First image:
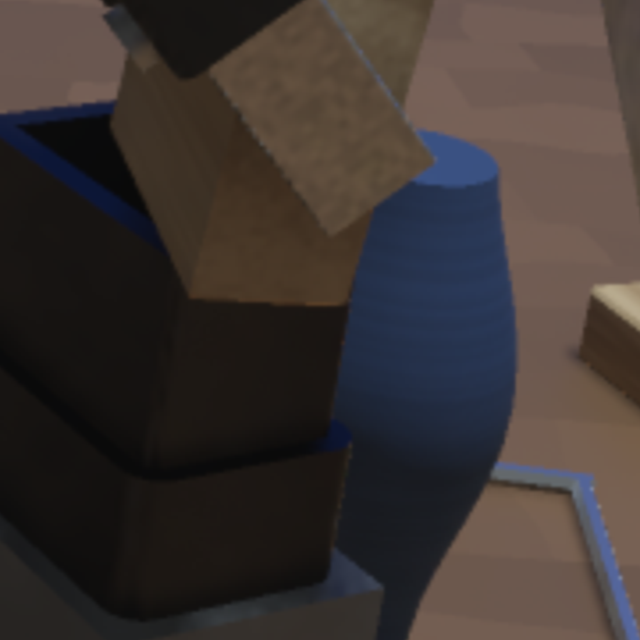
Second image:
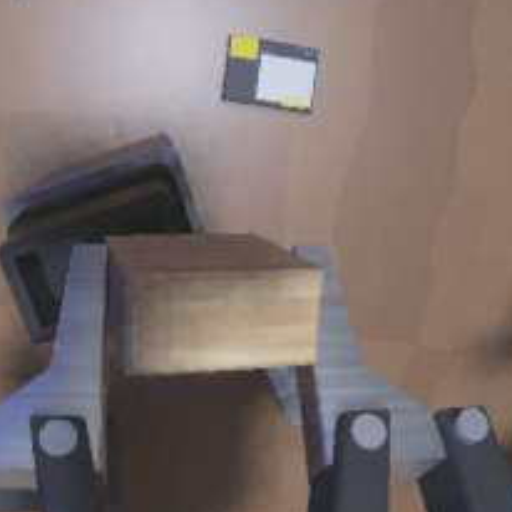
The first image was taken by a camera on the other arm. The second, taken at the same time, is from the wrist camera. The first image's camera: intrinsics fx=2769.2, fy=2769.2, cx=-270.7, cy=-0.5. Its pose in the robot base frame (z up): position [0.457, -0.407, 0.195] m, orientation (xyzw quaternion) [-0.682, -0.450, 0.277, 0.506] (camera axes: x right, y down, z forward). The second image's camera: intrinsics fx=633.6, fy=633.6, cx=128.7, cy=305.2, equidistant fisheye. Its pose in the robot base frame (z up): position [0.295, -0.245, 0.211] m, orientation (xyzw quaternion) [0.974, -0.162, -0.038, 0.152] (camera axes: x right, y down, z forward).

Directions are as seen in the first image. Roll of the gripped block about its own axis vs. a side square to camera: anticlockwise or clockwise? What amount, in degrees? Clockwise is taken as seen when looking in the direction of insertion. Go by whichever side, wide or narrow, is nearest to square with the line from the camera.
23° anticlockwise

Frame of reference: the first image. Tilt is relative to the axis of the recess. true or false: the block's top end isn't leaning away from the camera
true

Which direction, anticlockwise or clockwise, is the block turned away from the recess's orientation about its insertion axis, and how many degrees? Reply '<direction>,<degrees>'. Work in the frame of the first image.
clockwise,19

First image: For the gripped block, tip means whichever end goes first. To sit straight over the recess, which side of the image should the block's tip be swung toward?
Right

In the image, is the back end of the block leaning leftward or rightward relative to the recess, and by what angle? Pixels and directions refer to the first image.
Rightward, 5°

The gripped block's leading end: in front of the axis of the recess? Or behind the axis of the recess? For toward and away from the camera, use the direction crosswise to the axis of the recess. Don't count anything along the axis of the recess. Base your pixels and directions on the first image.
In front
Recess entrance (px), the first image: [163, 173]
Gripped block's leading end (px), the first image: [220, 219]
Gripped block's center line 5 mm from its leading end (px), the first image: [234, 167]
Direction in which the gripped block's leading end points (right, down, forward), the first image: [-0.14, 0.88, 0.46]
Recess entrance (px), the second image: [97, 270]
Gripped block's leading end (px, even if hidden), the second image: [179, 270]
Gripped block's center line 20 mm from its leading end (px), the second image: [206, 300]
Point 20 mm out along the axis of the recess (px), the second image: [87, 305]
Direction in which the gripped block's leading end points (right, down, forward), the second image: [-0.12, -0.26, 0.96]
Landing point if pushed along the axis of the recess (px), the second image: [178, 267]
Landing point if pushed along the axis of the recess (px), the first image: [217, 242]
